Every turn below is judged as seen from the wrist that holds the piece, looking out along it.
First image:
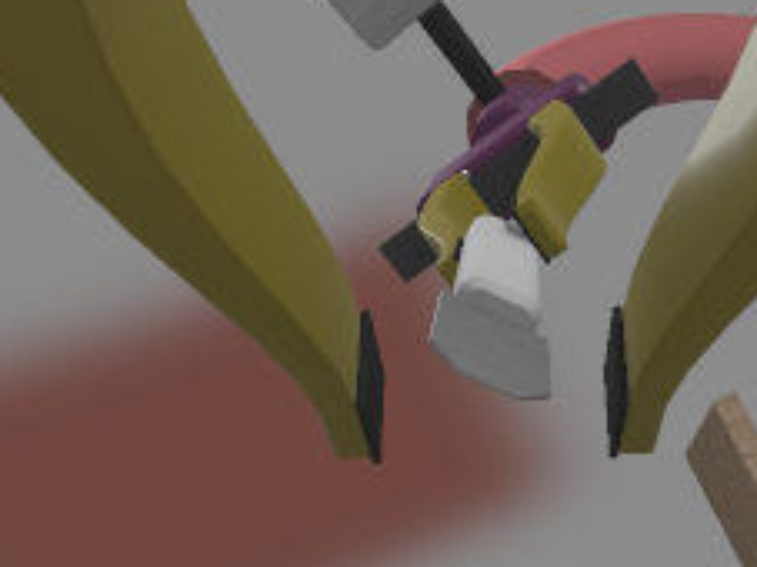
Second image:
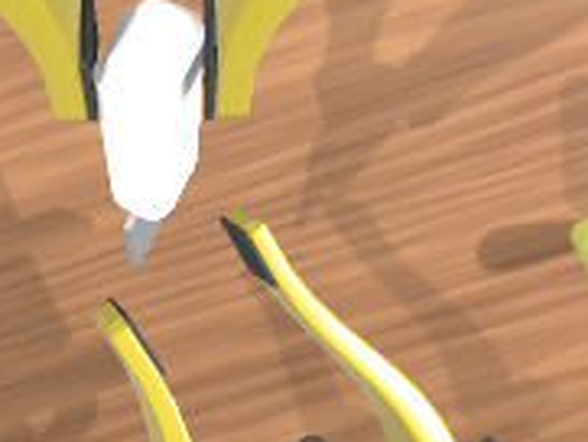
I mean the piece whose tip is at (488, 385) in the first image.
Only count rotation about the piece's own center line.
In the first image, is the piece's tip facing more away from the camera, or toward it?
toward
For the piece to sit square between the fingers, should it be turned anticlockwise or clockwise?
anticlockwise
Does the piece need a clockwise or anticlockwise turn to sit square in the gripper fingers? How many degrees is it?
27.4° anticlockwise
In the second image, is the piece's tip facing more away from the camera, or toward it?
away
